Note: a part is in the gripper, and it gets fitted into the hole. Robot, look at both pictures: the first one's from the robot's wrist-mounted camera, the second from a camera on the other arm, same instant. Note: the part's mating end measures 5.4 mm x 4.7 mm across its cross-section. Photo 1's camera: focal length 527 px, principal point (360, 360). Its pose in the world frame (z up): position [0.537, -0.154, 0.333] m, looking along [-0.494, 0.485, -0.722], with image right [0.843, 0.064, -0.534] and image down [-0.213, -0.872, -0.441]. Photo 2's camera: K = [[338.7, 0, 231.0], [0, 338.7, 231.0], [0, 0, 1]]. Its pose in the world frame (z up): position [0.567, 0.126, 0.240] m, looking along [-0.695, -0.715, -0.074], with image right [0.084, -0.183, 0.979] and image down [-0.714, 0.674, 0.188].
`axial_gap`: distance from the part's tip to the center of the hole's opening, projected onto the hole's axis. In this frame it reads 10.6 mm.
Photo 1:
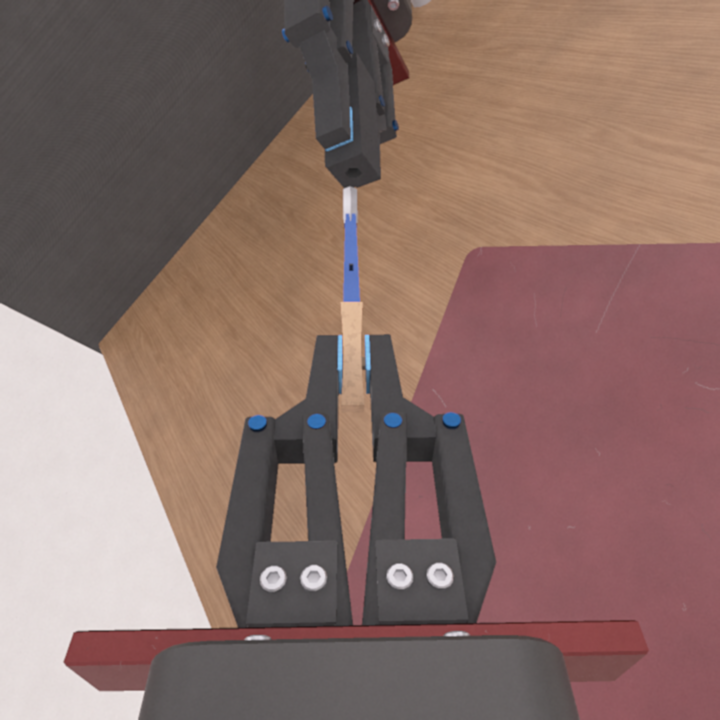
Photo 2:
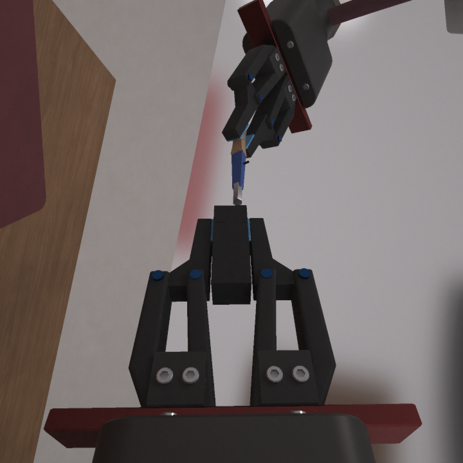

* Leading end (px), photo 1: (350, 191)
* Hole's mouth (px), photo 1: (353, 173)
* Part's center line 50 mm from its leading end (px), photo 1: (351, 318)
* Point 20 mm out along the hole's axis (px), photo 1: (355, 219)
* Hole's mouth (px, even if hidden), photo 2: (230, 216)
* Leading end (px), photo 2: (237, 202)
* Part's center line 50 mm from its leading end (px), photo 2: (238, 152)
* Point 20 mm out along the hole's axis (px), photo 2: (230, 191)
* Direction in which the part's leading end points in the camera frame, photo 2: [-0.03, 0.69, -0.72]
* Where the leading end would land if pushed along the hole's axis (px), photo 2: (237, 215)
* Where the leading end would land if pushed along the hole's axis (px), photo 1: (349, 166)
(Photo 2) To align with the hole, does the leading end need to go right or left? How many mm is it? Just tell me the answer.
Left, 3.8 mm
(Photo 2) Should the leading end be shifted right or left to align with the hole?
Left
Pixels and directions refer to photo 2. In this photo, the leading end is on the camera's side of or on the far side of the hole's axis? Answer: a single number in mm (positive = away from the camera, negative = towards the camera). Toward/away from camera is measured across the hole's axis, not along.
-0.2
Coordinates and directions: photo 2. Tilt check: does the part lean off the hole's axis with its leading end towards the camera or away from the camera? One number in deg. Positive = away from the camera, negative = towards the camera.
0
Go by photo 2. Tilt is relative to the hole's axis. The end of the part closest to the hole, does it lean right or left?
It leans left.
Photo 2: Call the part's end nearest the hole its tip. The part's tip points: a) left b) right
a
